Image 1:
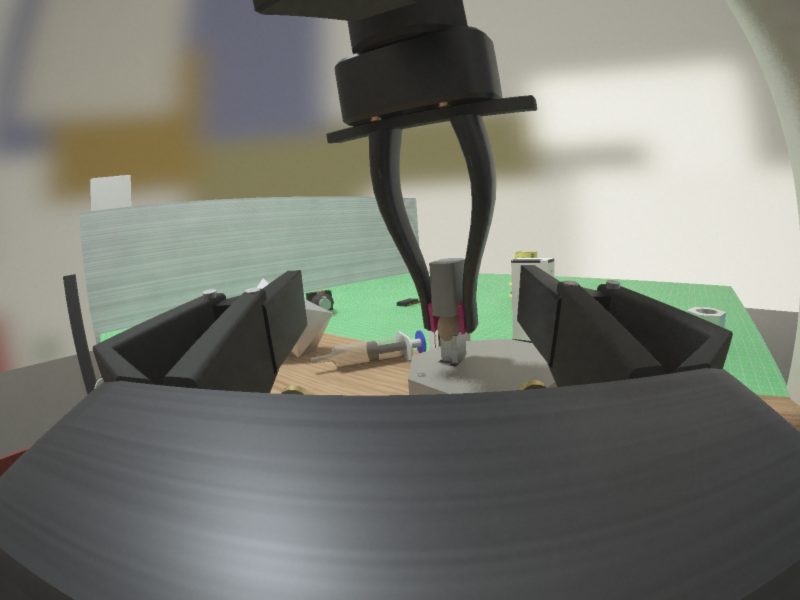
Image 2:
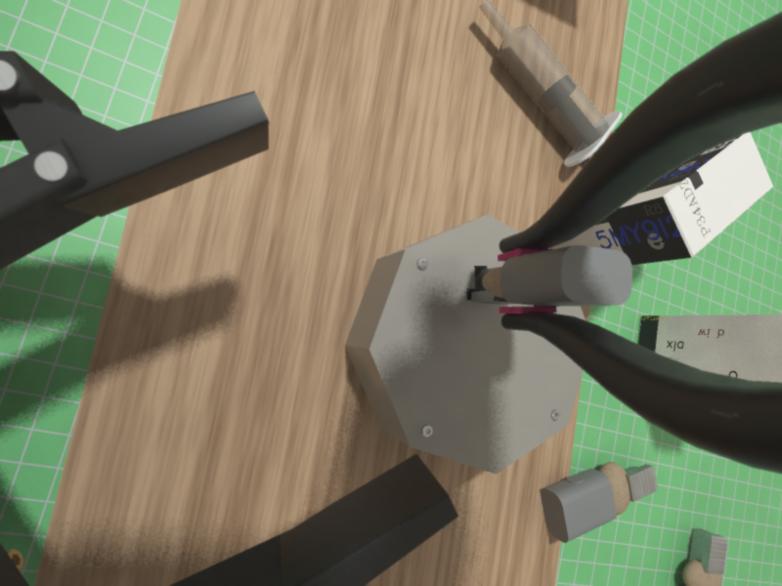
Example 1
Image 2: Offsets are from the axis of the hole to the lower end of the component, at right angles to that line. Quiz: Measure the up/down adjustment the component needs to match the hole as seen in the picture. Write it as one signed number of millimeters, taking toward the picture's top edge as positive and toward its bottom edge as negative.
+1.6 mm
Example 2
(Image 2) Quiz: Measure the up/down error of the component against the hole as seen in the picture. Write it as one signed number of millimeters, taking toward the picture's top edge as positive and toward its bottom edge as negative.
-1.6 mm
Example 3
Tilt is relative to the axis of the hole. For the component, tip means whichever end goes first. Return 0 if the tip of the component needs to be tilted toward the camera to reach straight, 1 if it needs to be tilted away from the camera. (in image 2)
0
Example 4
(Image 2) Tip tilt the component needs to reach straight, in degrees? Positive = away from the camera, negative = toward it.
-3°
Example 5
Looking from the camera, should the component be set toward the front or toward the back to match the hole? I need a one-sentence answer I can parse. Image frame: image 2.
It should be set toward the front.
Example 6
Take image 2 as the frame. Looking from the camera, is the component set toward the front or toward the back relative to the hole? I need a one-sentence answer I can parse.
It is set toward the back.
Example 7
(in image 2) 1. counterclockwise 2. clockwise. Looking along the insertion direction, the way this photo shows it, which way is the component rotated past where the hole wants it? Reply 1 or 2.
2
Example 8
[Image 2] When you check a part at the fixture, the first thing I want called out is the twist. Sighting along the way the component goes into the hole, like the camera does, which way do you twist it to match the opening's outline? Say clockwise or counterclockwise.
counterclockwise
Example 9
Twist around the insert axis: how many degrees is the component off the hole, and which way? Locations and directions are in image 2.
5°, clockwise
